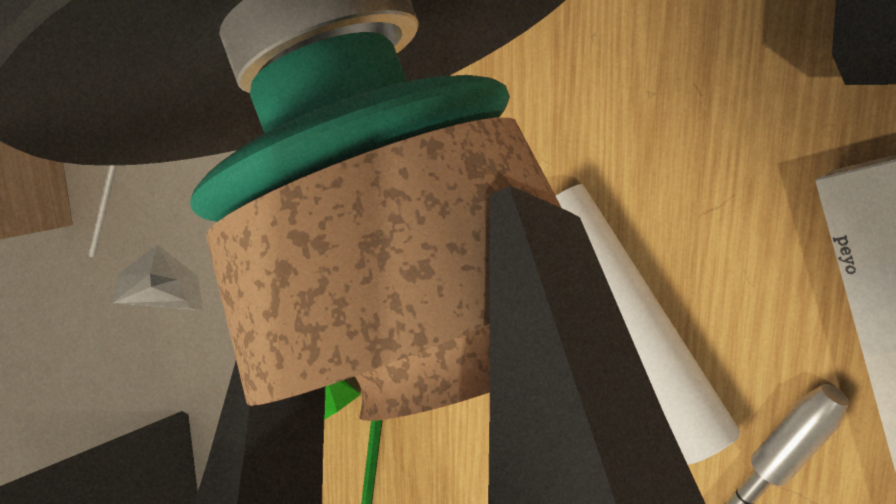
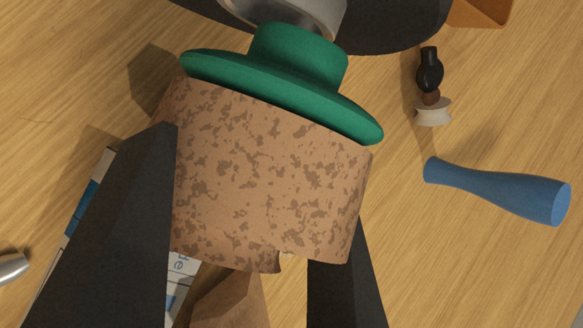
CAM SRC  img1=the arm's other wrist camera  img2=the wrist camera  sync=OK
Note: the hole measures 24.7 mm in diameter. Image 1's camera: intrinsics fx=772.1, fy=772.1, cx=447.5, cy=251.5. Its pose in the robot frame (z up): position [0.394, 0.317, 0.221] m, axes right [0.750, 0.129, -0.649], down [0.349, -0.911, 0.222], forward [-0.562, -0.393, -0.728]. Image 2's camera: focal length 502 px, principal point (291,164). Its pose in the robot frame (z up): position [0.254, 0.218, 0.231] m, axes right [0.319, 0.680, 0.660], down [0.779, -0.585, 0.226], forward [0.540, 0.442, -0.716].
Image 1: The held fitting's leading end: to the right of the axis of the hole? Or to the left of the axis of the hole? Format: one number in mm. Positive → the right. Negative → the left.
-2.0

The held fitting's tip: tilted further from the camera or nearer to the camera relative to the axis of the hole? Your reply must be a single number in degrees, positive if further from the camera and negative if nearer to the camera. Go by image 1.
-1

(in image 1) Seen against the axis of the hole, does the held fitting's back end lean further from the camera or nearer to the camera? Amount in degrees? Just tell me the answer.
further, 1°

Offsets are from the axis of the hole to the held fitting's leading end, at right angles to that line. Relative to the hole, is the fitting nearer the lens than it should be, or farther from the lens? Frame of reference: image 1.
Nearer

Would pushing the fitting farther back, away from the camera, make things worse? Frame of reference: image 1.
No
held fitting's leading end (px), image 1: (320,65)
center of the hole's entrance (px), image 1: (330,58)
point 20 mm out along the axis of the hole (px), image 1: (370,165)
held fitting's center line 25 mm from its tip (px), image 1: (375,210)
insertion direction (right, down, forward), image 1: [-0.35, -0.94, 0.02]
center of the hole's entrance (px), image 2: (272,17)
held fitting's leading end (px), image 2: (304,42)
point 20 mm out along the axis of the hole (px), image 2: (244,91)
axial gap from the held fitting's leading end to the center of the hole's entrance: 3.6 mm
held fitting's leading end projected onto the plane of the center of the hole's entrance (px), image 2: (309,29)
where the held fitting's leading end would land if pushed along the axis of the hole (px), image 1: (312,44)

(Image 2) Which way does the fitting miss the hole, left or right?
right
